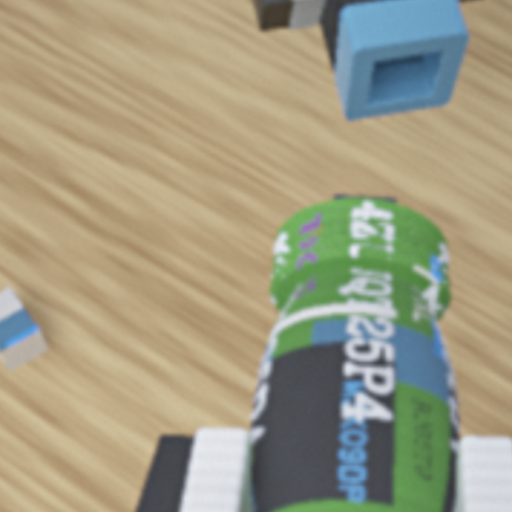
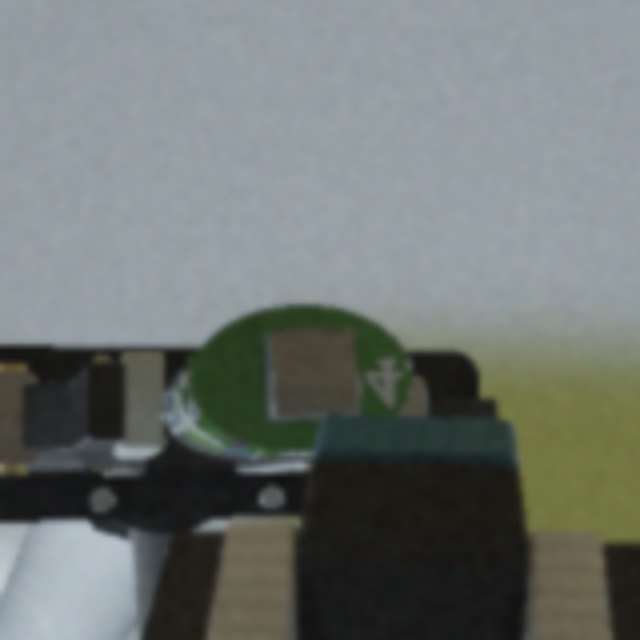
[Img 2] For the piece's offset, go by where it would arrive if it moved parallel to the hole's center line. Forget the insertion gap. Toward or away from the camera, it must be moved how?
Away from the camera

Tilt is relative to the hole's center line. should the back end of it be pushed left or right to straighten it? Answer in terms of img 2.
right

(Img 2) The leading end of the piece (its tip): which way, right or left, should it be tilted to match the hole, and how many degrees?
Left, 13°

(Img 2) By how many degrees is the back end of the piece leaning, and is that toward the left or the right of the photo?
13°, toward the left.

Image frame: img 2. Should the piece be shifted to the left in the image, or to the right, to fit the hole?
It should be shifted to the right.

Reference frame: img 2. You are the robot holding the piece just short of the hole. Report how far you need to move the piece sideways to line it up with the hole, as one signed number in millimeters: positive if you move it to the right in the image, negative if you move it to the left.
+11.6 mm

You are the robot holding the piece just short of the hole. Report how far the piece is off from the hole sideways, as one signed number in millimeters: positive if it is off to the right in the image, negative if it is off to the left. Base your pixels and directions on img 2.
-11.6 mm

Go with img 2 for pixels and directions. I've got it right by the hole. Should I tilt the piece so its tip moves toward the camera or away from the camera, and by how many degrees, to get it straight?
Tip away from the camera, 30°

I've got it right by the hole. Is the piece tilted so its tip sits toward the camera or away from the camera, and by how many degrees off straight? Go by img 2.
Tip toward the camera, 30°

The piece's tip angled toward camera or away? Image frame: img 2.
toward
